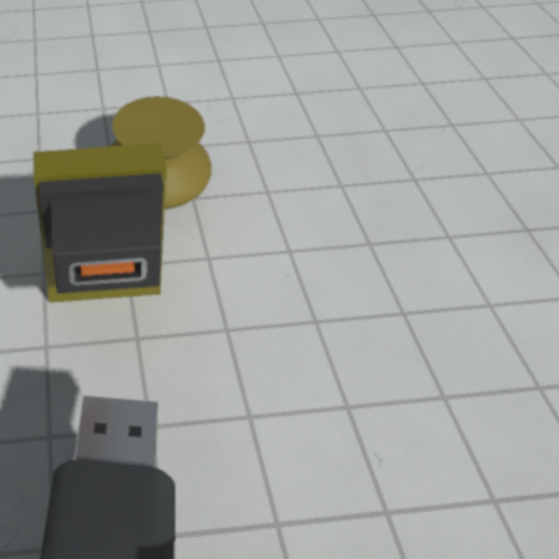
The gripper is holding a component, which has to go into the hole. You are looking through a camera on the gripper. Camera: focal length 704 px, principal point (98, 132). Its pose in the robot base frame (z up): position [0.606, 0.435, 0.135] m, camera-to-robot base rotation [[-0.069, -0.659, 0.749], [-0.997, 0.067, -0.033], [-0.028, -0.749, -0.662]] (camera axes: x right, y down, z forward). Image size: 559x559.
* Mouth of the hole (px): (108, 271)
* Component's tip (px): (120, 406)
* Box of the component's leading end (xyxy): [82, 394, 158, 418]
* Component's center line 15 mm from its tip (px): (112, 498)
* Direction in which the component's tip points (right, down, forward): [0.10, -0.55, 0.83]
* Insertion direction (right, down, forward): [-0.07, -0.66, 0.75]
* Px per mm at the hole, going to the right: 5.5
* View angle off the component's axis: 54.7°
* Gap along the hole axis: 23.9 mm
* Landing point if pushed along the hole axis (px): (108, 283)
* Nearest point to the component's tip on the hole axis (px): (120, 395)
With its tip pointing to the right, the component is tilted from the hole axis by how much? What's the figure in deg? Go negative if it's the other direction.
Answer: 9.0
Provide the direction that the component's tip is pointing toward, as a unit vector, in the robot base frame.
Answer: [0.98, -0.16, -0.14]
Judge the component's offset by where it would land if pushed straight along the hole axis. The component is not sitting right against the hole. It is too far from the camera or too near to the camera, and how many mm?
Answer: Too far from the camera, by 3.5 mm.
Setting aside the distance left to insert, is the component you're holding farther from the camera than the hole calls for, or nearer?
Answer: Farther
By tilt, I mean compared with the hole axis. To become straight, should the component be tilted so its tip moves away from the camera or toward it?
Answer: It should be tilted so its tip moves toward the camera.
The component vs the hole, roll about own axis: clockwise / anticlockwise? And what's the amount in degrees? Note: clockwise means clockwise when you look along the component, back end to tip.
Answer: 1.5° clockwise
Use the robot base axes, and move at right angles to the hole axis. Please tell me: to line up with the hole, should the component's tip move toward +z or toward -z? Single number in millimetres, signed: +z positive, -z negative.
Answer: 3.5
